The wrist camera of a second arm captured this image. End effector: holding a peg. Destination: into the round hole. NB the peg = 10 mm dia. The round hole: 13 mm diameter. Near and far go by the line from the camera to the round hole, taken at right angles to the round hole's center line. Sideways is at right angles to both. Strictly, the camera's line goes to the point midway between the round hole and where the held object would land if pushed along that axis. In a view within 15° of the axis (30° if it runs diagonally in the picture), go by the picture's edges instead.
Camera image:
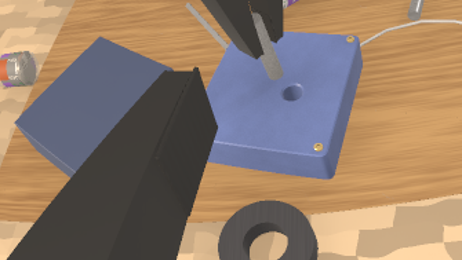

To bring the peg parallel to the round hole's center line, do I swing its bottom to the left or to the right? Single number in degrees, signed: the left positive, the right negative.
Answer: 4
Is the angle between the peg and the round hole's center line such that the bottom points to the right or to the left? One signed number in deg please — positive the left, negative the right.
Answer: -4
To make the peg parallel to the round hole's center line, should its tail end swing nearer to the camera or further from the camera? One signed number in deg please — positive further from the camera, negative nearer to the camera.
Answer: 2
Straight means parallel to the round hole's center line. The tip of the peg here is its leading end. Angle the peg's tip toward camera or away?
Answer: toward
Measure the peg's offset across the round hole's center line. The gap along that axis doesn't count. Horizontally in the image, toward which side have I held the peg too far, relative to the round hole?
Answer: The left.
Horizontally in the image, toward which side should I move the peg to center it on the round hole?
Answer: The right.
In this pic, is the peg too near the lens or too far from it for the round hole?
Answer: Too far
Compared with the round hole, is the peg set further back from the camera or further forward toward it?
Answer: Further back
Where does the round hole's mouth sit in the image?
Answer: (292, 92)
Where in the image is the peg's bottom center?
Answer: (276, 74)
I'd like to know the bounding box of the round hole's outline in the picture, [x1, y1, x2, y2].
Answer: [282, 84, 302, 100]
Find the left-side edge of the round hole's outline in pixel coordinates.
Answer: (282, 95)
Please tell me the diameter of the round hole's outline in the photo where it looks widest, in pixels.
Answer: 21 px
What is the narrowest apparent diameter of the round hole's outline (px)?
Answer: 15 px
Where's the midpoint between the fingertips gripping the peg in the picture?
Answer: (261, 44)
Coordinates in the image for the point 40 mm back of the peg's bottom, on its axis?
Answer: (257, 30)
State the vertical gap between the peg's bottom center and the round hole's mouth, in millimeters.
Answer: 3 mm
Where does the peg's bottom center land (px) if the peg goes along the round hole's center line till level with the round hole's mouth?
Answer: (277, 77)
